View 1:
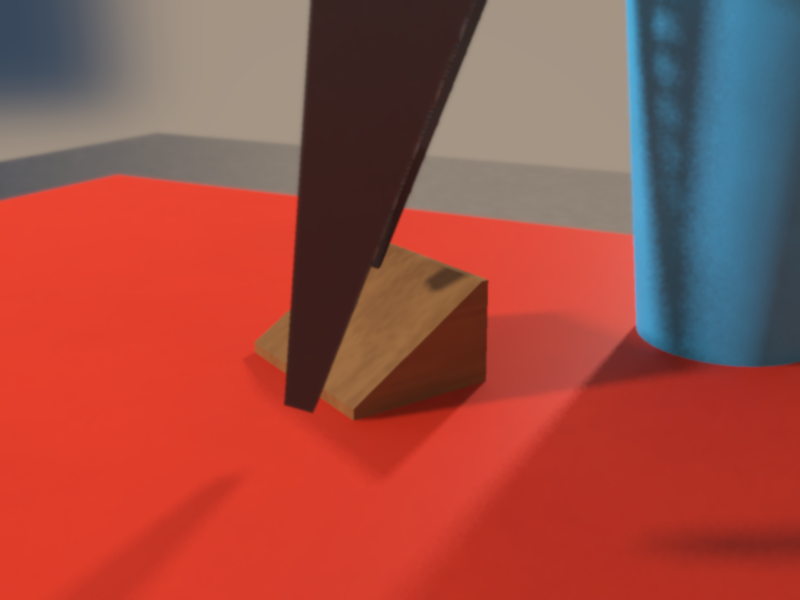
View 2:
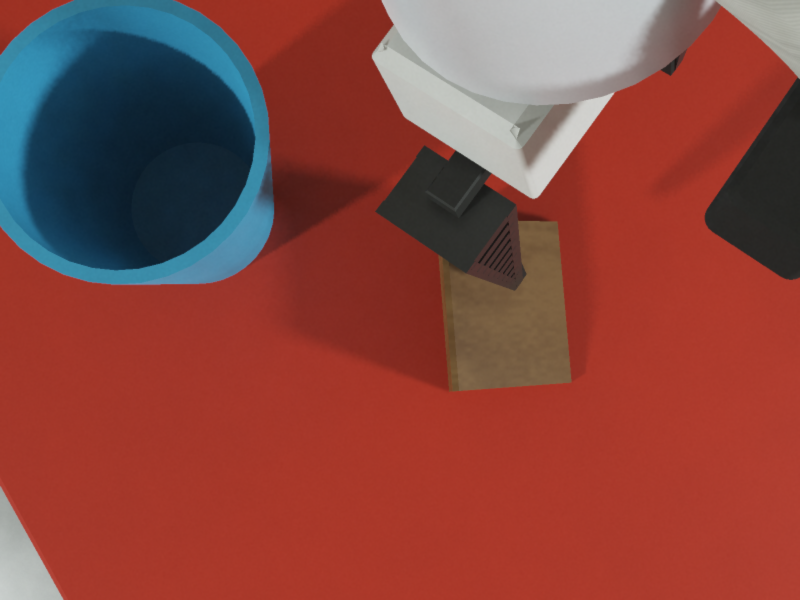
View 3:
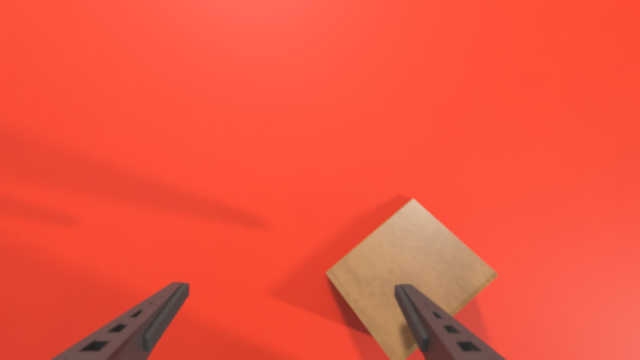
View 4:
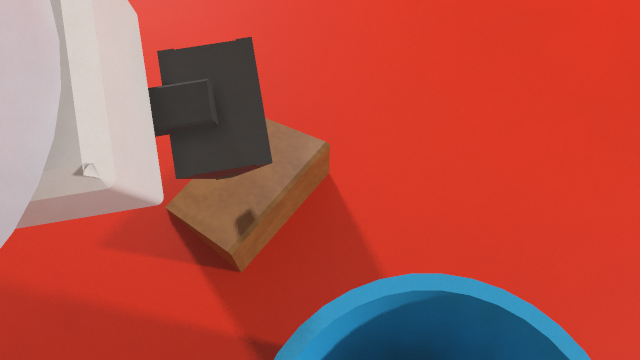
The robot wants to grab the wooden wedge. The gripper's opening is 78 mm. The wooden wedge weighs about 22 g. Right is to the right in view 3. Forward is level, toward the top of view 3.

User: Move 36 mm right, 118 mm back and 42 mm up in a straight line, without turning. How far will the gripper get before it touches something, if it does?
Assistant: About 42 mm
